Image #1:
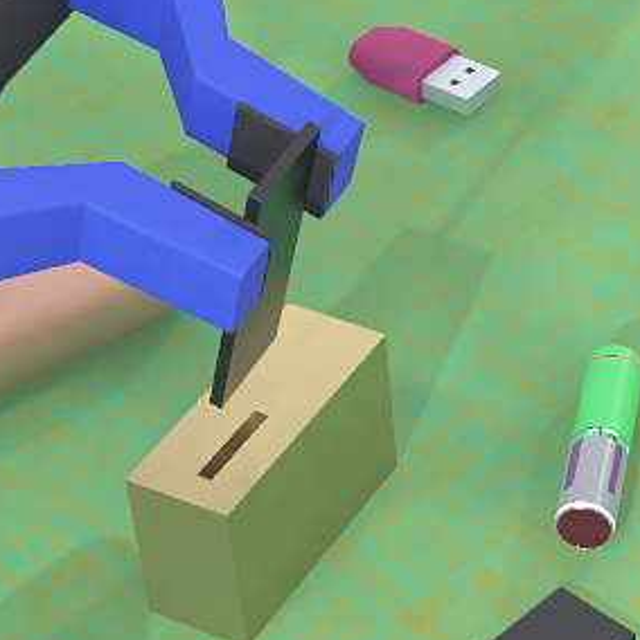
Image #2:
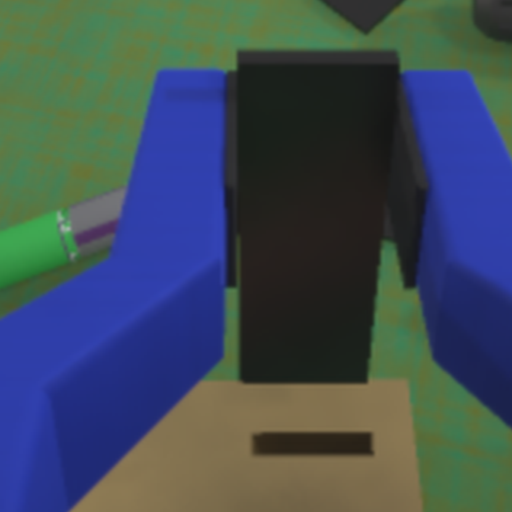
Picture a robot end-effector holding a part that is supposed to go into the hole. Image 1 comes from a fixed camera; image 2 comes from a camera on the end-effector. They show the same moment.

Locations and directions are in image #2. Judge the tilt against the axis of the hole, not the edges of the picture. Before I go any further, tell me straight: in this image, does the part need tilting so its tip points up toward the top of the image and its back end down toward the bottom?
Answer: Yes
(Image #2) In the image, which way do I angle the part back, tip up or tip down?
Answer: Tip up
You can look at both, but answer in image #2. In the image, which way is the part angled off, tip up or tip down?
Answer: Tip down
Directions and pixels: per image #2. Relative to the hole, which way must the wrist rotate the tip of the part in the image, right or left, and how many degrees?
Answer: Right, 7 degrees
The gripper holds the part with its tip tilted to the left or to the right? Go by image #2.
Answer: The tip is tilted to the left.
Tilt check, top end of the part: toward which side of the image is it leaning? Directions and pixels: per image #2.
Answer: Right
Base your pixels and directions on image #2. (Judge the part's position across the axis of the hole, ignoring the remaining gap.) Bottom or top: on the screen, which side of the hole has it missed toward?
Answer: top
